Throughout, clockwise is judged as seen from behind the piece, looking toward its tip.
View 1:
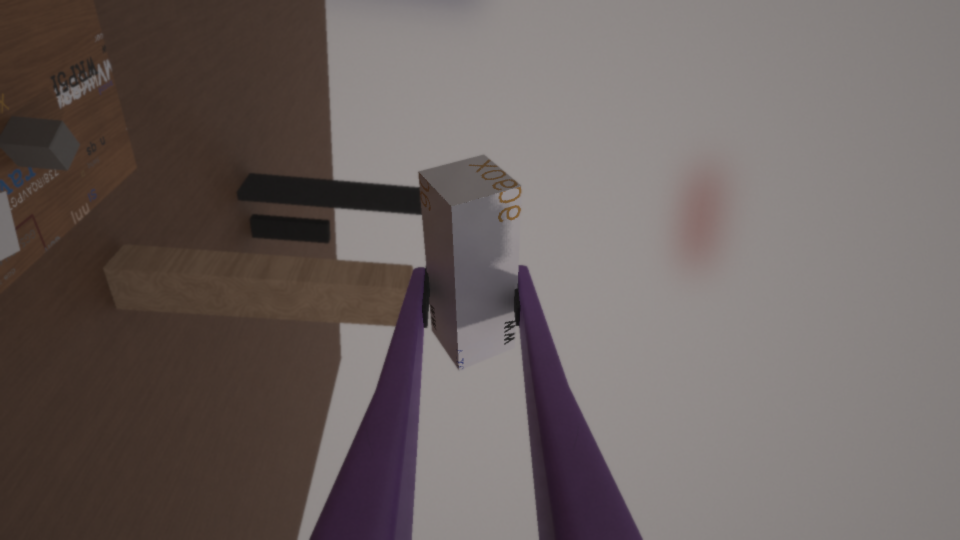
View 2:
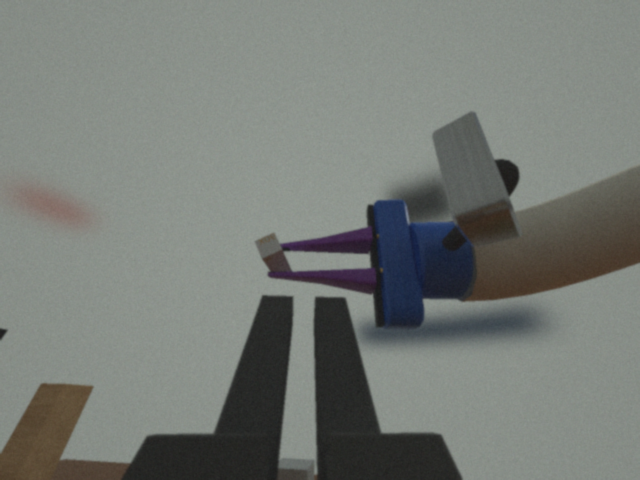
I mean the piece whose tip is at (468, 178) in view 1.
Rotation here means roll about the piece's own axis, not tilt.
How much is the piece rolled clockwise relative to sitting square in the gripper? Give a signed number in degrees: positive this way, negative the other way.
27
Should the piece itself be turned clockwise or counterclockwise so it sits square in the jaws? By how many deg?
Counterclockwise, 27°
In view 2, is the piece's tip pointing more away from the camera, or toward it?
Toward
